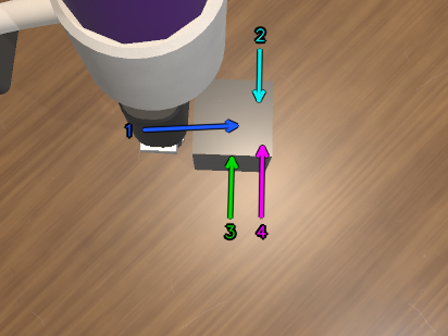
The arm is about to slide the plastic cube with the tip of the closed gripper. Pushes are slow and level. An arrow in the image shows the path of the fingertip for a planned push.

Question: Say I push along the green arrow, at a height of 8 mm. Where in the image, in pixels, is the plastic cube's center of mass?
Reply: [232, 127]

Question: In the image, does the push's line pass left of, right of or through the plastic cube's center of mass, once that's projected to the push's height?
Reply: Through it

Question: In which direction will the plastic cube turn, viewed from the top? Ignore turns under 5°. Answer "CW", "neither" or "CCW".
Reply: neither
